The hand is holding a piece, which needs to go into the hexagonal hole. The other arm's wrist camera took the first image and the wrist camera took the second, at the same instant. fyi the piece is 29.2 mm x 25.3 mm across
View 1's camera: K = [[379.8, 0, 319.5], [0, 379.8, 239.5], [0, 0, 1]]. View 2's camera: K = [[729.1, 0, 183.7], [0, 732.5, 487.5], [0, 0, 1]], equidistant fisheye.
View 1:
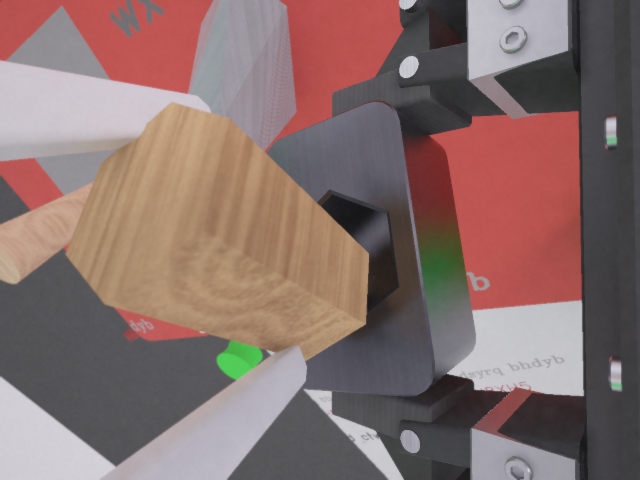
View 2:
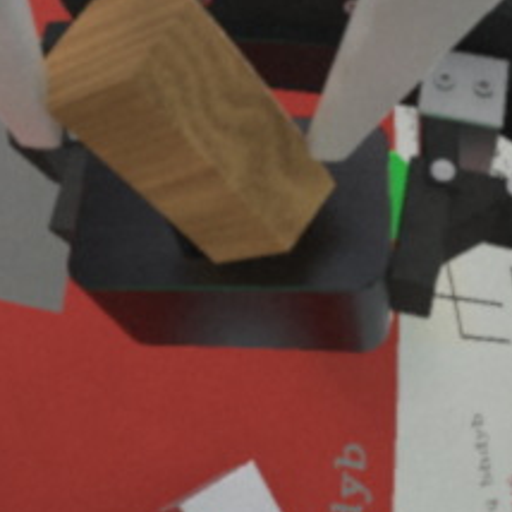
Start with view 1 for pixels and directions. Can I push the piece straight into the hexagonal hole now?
No. Tilt the piece's rear end 20° toward the bottom of the picture and 6° further from the camera, pivoting on its leading end. Shift the piece 0.70 cm toward the top of the picture and 0.35 cm nearer to the camera. Then guide it straight in.
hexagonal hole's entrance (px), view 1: (337, 257)
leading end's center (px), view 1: (312, 290)
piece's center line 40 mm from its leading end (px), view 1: (165, 204)
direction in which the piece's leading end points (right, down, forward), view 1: [0.48, 0.39, 0.79]
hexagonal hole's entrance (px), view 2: (233, 194)
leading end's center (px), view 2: (261, 198)
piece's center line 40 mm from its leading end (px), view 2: (124, 50)
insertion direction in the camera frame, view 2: [0.27, 0.15, 0.95]
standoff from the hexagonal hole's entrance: 0.51 cm
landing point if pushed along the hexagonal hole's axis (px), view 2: (266, 212)
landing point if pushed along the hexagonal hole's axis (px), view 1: (326, 289)
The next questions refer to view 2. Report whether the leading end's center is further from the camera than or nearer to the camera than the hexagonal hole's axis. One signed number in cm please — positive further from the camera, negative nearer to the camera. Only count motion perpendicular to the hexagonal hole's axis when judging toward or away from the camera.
-0.63
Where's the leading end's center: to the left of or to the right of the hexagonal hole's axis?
right
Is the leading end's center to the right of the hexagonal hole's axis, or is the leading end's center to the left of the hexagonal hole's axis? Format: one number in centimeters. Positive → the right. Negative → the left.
0.46
